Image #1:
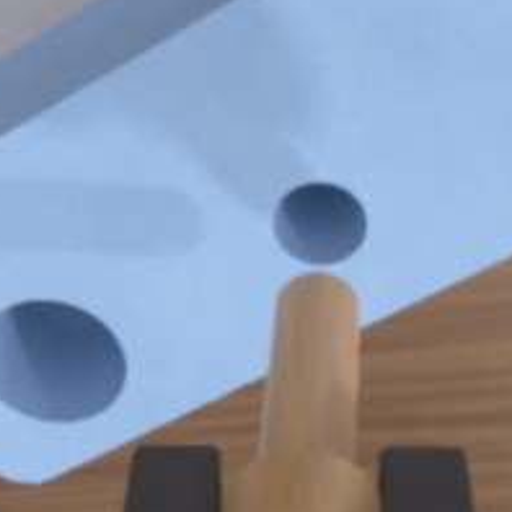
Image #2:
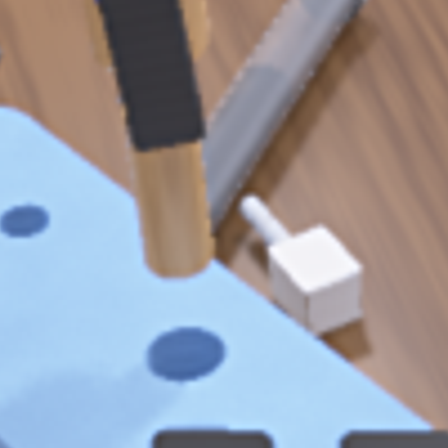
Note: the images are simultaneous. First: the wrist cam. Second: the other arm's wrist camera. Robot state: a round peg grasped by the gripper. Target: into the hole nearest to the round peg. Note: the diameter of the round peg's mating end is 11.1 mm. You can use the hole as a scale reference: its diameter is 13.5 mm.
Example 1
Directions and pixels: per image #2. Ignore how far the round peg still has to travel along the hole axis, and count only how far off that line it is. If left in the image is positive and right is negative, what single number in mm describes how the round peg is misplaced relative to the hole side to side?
-1.0 mm

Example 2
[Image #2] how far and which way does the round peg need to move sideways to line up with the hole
1.0 mm left

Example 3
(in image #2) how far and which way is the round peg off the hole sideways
1.0 mm right
